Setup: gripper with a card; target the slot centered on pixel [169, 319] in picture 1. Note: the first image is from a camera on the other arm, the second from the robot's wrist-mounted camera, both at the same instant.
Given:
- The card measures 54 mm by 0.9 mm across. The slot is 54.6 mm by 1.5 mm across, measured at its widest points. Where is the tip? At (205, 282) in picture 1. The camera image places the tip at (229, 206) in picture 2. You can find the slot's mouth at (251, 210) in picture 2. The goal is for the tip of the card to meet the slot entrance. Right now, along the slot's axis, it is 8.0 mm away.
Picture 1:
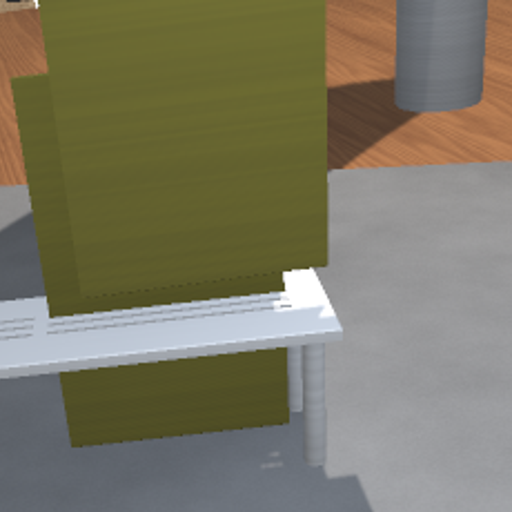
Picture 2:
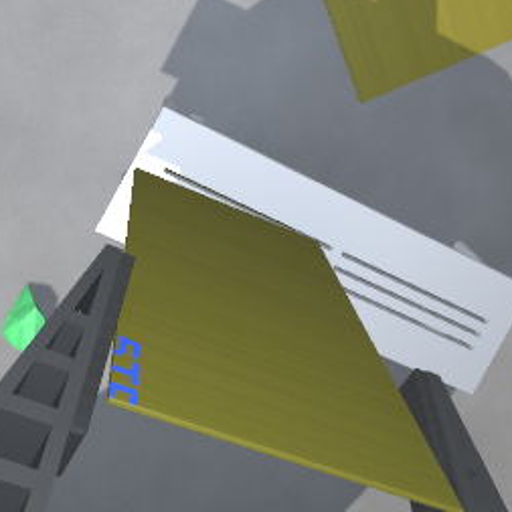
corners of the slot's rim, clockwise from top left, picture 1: (50, 331), (287, 304), (288, 307), (50, 334)
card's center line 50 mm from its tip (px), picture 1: (185, 30)
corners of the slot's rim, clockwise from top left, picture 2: (168, 168), (331, 245), (328, 250), (165, 173)
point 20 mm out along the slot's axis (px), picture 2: (262, 242)
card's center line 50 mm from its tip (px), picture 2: (257, 311)
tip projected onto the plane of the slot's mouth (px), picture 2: (226, 195)
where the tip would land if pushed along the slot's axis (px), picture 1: (207, 316)
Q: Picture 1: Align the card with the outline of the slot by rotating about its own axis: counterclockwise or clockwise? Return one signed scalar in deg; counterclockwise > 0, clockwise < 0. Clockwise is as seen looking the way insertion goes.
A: -3
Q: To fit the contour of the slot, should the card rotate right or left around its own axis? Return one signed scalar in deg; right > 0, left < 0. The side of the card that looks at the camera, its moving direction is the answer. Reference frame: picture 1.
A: -3
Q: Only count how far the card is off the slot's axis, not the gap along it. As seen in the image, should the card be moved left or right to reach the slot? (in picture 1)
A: Left
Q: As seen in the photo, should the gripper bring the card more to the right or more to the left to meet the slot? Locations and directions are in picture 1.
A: It should bring it more to the left.
